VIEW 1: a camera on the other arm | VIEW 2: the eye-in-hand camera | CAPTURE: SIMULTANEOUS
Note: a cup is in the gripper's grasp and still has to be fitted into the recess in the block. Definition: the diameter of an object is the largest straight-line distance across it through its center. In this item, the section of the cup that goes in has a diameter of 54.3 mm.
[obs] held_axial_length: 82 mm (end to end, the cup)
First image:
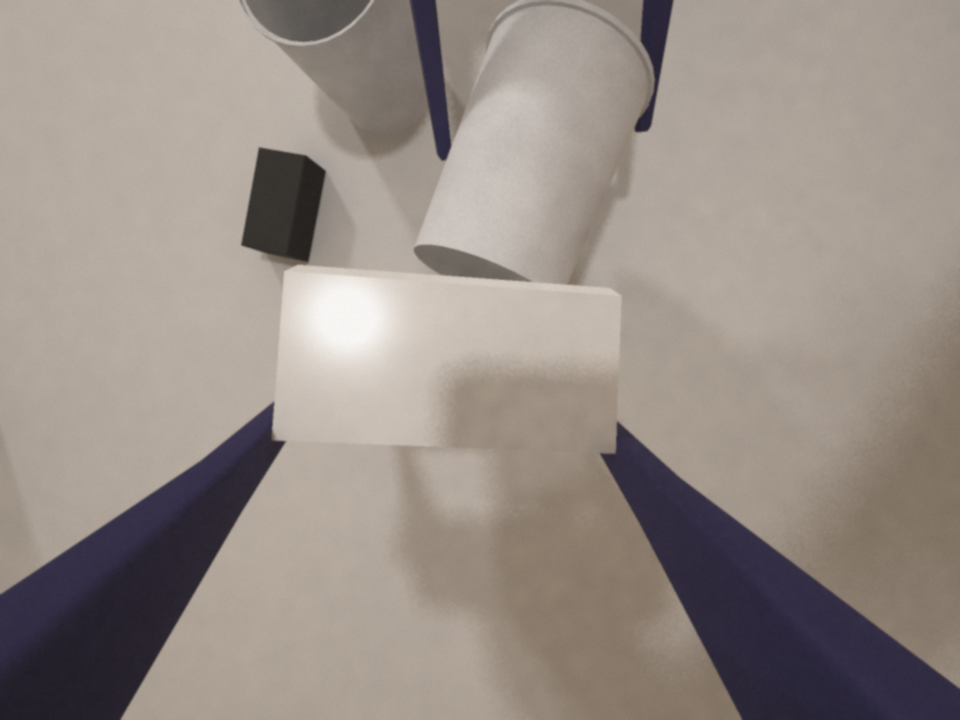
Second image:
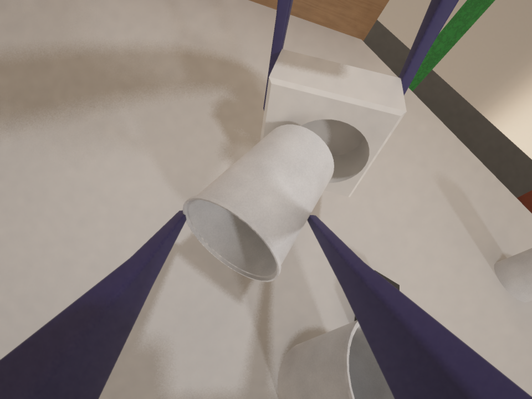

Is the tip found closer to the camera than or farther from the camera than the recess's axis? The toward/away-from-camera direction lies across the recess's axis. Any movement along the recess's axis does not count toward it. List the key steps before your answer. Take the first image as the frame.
The first image: tip at x=485, y=280, recess at x=430, y=302
The second image: tip at x=297, y=159, recess at x=325, y=155
Let g be the gap along the axis, d the offset away from the first image's camera, and s the offset to the right in the first image
s ≈ 18.6 mm
In the first image it looks 9.2 mm out along the axis: 0.99 g - 0.16 d + 0.01 s = 9.2
In the second image it looks 5.2 mm out along the axis: 0.66 g + 0.73 d - 0.18 s = 5.2
Solving: g = 9.6 mm, d = 3.0 mm
=> farther

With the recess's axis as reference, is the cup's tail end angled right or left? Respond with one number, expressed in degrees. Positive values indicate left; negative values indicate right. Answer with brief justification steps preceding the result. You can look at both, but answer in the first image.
Tip at x=485, y=280
50 mm back along its center line: x=536, y=153
If it were straight, that would be at x=492, y=143
The difference has a component of 43.8 px right
At about 2.76 px/mm, that's 43.8 / 2.76 = 15.9 mm
Its tail end leans asin(15.9 / 50) = 19° that way, so its tip points left
=> -19

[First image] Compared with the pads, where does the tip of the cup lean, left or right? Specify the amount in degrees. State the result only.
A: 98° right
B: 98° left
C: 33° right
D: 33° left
D
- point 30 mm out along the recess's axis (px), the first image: x=435, y=217
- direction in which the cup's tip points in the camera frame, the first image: [-0.37, 0.93, -0.06]
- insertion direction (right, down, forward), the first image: [-0.05, 1.00, -0.05]
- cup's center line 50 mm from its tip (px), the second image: x=260, y=204
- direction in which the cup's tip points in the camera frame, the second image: [0.52, -0.63, 0.57]
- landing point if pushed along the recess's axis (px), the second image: x=299, y=150
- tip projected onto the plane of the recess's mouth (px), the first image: x=483, y=307

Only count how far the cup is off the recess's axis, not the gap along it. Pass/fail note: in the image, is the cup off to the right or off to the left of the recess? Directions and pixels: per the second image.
Off to the left

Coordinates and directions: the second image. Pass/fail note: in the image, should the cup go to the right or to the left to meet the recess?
To the right

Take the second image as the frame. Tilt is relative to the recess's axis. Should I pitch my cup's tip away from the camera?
No.

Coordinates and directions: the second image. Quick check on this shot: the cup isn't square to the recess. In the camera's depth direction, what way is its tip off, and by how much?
Away from the camera, 4°
